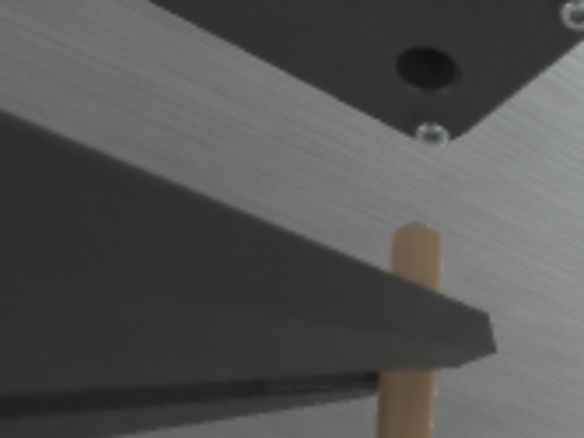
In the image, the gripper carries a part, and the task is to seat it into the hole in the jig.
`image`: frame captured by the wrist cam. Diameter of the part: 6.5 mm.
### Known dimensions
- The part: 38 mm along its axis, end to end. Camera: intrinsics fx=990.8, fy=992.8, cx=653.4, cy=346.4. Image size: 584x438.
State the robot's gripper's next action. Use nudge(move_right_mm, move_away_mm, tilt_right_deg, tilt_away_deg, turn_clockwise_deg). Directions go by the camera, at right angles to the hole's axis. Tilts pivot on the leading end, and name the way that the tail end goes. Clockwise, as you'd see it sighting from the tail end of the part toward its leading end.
nudge(-0.4, -0.4, 0, 0, 0)
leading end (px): [418, 232]
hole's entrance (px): [426, 72]
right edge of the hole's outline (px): [456, 76]
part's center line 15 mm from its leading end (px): [410, 334]
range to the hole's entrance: 14.9 cm
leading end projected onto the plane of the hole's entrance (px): [429, 74]
